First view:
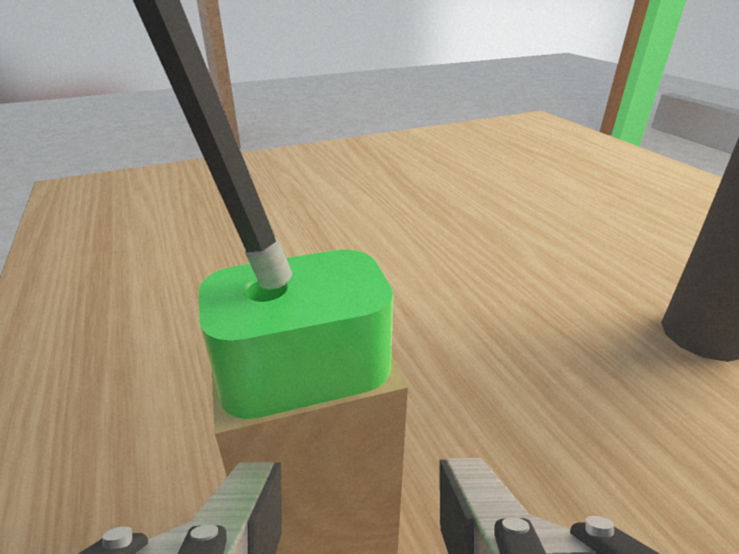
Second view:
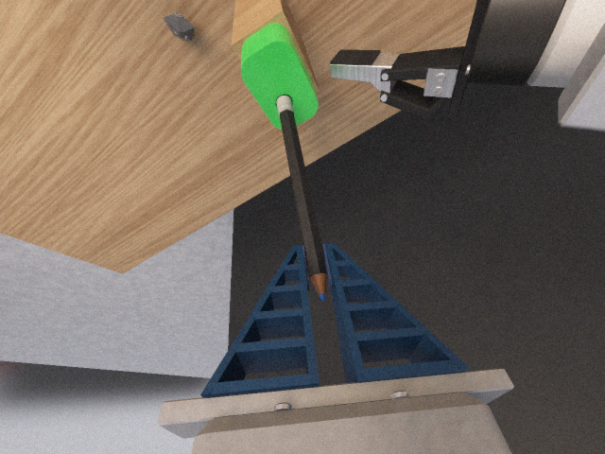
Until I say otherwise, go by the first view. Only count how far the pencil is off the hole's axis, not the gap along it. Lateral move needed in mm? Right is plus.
-3 mm
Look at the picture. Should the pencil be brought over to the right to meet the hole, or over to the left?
left
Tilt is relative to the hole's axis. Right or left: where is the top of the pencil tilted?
left
